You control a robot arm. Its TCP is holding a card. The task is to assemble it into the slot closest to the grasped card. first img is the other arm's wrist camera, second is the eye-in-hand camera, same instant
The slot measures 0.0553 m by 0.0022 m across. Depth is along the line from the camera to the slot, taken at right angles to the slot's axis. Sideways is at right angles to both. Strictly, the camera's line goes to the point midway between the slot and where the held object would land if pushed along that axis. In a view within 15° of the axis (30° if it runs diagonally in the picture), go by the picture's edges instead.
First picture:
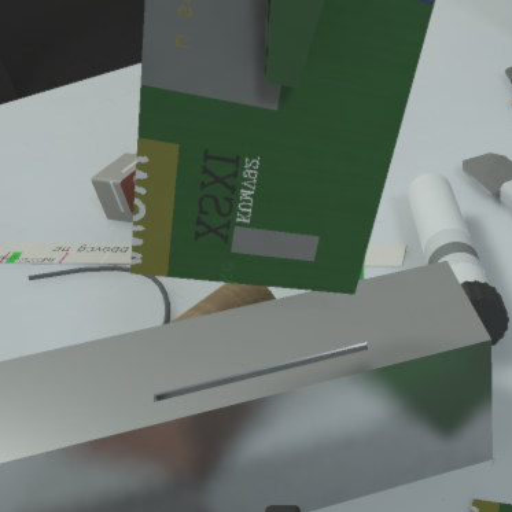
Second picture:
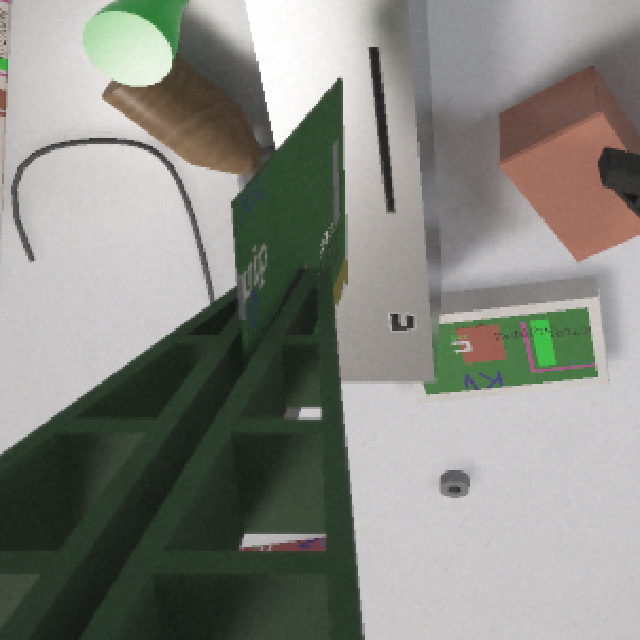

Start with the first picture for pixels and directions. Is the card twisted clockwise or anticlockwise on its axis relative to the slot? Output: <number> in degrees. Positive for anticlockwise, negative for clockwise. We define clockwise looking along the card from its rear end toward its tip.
-2
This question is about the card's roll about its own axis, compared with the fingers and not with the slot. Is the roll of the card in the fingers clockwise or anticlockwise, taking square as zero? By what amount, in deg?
clockwise, 2°
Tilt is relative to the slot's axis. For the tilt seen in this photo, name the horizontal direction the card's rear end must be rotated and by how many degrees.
Left, 21°
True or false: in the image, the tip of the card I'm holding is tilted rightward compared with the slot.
False
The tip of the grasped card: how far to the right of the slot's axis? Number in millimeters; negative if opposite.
2.6
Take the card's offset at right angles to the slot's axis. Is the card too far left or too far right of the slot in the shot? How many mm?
Right, 2.6 mm
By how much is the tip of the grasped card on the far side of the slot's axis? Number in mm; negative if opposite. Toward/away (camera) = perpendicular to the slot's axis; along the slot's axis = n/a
7.1
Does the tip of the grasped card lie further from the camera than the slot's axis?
yes
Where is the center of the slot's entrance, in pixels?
(264, 371)
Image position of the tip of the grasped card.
(249, 284)
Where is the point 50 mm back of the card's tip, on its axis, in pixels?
(282, 87)
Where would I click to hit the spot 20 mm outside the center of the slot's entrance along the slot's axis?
(245, 312)
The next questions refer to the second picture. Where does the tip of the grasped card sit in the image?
(343, 183)
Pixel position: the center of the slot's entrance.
(383, 136)
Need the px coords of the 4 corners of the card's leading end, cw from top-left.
(339, 82), (343, 82), (347, 277), (344, 277)
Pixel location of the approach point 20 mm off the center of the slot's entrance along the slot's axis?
(374, 183)
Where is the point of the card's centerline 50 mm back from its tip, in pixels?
(299, 269)
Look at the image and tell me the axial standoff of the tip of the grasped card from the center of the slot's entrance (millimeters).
22.7 mm
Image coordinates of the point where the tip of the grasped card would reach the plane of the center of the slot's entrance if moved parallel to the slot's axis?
(355, 130)
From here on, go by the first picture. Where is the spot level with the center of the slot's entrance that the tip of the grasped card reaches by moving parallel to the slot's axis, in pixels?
(268, 351)
